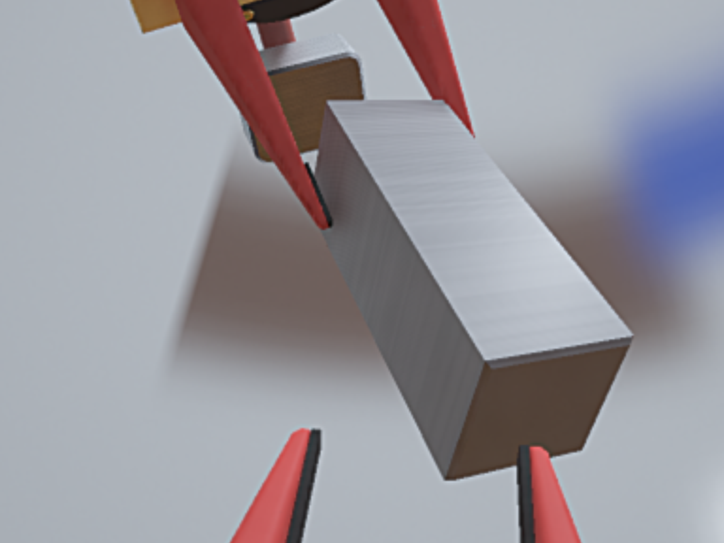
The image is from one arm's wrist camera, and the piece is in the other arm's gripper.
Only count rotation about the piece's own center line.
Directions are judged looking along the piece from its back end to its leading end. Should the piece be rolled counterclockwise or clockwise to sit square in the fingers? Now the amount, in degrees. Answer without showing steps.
20° clockwise

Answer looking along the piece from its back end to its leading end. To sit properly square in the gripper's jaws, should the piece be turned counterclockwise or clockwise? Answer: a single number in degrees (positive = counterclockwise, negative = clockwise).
-20
